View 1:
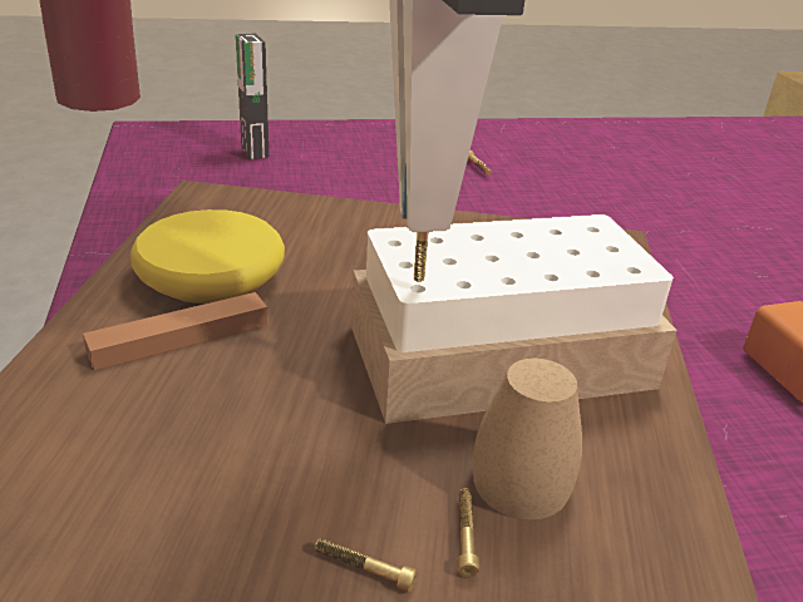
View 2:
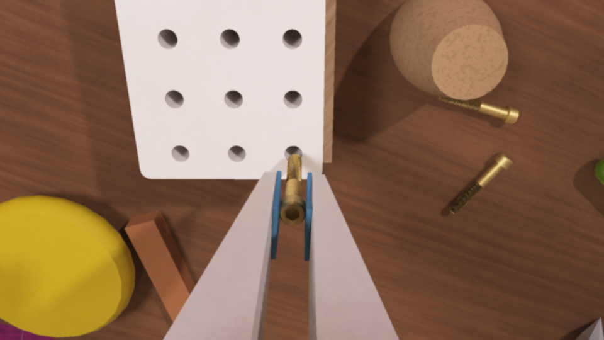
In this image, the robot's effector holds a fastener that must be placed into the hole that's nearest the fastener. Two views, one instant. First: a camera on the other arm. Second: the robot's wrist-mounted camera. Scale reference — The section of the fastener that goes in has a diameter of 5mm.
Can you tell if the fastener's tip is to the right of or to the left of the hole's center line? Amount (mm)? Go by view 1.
0 mm
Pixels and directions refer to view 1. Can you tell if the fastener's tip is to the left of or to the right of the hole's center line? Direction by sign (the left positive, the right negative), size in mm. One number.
0
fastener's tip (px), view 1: (418, 279)
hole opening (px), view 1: (418, 288)
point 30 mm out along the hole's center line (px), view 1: (423, 224)
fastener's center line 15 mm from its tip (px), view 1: (421, 247)
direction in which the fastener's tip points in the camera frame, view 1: [-0.06, 0.84, 0.54]
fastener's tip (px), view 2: (294, 160)
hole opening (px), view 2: (293, 154)
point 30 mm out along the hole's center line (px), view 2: (290, 193)
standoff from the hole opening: 5 mm
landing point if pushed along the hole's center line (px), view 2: (295, 154)
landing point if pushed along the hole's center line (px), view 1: (418, 289)
